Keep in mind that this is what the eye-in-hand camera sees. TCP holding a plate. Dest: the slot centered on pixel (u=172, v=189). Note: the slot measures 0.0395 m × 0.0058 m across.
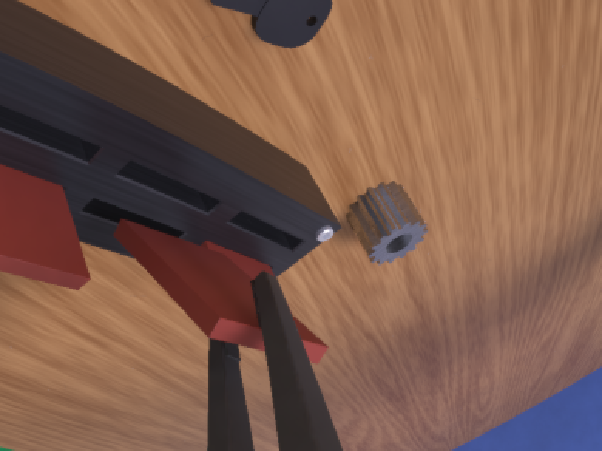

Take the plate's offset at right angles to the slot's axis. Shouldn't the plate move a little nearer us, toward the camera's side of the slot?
Yes
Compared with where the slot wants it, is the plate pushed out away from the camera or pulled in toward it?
Pushed out
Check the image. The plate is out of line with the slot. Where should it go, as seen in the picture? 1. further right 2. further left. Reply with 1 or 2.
1
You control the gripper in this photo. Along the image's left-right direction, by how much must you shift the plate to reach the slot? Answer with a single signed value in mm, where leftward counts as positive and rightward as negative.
-6.5 mm
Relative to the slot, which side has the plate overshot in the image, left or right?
Left
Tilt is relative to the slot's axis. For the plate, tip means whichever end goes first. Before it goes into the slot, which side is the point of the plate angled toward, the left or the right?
It's angled toward the left.
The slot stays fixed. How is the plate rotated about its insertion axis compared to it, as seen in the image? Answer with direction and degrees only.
counterclockwise 4 degrees
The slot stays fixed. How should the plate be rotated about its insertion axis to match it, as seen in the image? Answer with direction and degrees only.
clockwise 4 degrees
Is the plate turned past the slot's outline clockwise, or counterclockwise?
counterclockwise
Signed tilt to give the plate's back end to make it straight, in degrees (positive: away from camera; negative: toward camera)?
+19°
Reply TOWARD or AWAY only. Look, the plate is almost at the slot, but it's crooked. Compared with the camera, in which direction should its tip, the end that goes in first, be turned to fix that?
TOWARD
